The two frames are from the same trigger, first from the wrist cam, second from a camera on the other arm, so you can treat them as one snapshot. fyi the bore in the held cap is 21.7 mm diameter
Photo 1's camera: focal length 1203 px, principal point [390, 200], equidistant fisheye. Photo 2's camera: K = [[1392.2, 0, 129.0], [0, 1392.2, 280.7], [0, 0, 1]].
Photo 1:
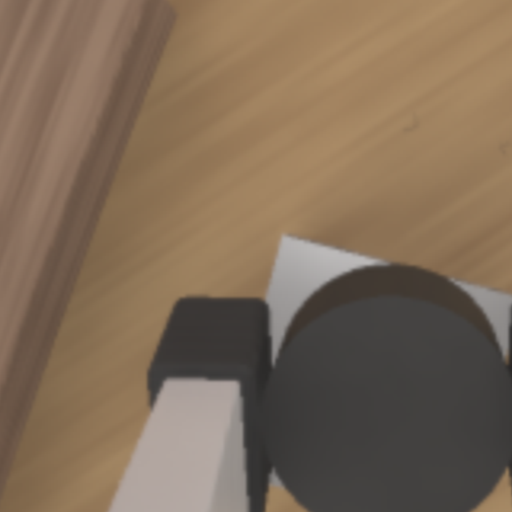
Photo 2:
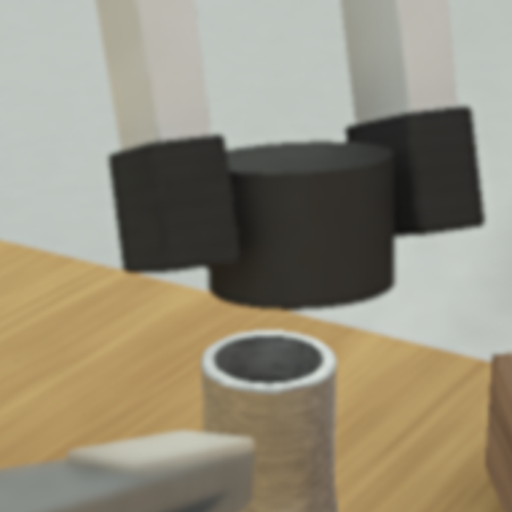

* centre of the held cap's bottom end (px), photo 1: [390, 373]
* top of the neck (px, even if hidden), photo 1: [380, 451]
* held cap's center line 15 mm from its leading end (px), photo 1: [390, 414]
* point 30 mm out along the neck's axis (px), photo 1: [388, 506]
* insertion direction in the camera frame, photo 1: [-0.04, 0.02, 1.00]
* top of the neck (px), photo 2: [268, 358]
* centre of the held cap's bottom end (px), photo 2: [301, 285]
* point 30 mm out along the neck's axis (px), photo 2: [266, 164]
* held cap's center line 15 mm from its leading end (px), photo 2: [297, 176]
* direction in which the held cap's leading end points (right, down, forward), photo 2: [0.06, 0.97, 0.24]
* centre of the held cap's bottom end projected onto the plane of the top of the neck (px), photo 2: [300, 394]
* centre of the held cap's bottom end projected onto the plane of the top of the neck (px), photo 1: [385, 357]
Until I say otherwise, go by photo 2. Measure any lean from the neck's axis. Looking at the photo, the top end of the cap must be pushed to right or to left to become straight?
right
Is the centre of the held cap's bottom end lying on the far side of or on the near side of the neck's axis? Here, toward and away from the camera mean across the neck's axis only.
near side
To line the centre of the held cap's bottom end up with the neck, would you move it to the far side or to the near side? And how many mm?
far side, 11.1 mm
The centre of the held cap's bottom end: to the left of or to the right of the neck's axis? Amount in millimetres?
right, 4.6 mm
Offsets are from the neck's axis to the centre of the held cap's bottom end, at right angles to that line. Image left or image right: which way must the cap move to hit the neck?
Image left
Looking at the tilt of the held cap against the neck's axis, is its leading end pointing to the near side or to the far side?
near side
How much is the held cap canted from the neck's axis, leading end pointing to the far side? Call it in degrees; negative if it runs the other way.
-9
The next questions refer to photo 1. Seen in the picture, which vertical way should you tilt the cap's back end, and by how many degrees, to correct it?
Up, 9°
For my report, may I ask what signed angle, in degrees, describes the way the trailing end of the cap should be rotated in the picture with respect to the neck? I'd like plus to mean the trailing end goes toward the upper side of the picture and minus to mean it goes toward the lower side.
+9°
